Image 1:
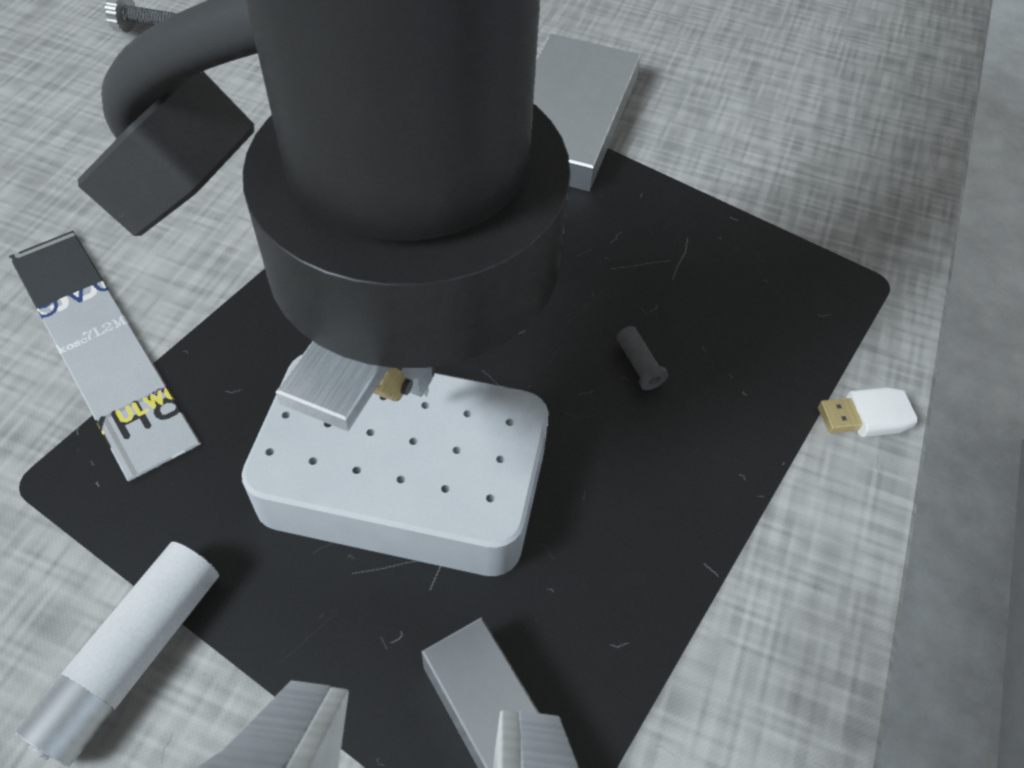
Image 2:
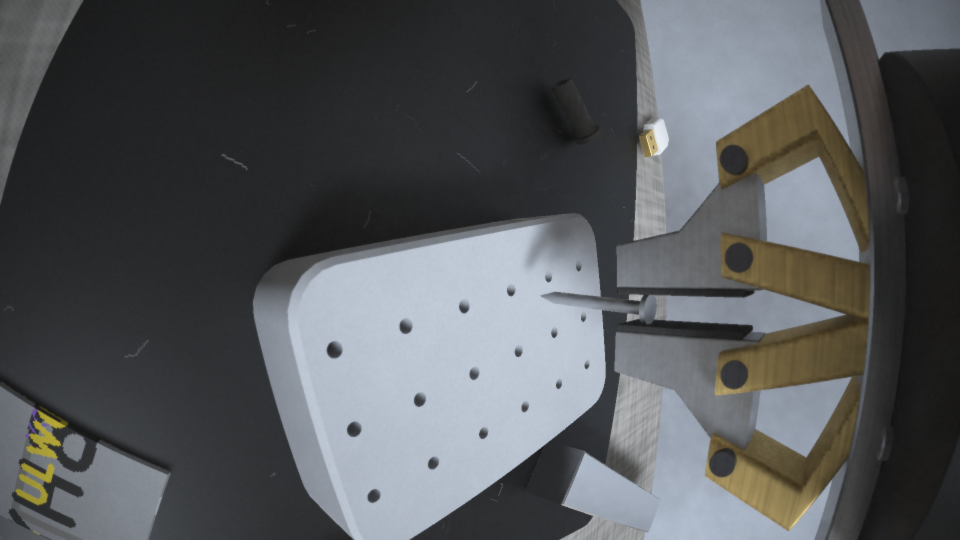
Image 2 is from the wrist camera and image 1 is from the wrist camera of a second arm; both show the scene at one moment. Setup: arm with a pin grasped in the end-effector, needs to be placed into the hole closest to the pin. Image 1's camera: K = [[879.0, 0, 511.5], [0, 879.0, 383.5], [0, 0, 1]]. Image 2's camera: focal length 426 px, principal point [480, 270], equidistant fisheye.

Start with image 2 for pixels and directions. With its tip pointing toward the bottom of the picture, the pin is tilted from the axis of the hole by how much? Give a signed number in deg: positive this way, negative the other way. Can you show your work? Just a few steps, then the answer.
Tip at [541, 295]
20 mm back along its center line: [622, 305]
If it were straight, that would be at [624, 299]
The difference has a component of 6.2 px toward the bottom of the picture
At about 5.3 px/mm, that's 6.2 / 5.3 = 1.2 mm
Its back end leans asin(1.2 / 20) = 3° that way, so its tip points toward the top of the picture
Answer: -3
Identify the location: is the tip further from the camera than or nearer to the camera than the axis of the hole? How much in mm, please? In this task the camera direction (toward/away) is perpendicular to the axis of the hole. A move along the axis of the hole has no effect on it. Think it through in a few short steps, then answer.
Image 2: tip at [541, 295], hole at [511, 290]
Image 1: tip at [426, 396], hole at [425, 405]
Let g be the gap along the axis, d the offset away from image 2's camera, and s the offset downward in image 2
s ≈ 1.0 mm
In image 2 it looks 6.5 mm out along the axis: 0.76 g + 0.65 d = 6.5
In image 1 it looks 2.8 mm out along the axis: 0.56 g - 0.46 d - 0.69 s = 2.8
Solving: g = 7.4 mm, d = 1.4 mm
Answer: 1.4 mm further
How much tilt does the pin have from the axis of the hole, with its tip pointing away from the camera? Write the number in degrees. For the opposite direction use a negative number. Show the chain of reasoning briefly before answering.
If it were straight, the pin would be seen about 53° from end-on
It's seen about 51° from end-on
Its back end leans 53 - 51 = 2° nearer to the camera, so its tip points further from the camera
Answer: 2
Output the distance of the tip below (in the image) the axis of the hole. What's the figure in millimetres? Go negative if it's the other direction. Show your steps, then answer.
Tip at [541, 295], hole at [511, 290]
Gap along the axis ≈ 7.4 mm
Pushed straight in, it lands at [514, 294]
Its miss has a component of 4.4 px toward the bottom of the picture
Scale that way ≈ 4.41 px/mm
Offset = 4.4 / 4.41 = 1.0 mm
Answer: 1.0
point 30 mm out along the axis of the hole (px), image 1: [421, 351]
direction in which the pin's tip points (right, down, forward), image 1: [0.03, 0.55, 0.84]
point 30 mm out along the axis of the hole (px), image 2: [633, 294]
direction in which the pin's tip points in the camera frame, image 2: [-0.67, -0.06, 0.74]
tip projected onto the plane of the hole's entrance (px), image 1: [427, 409]
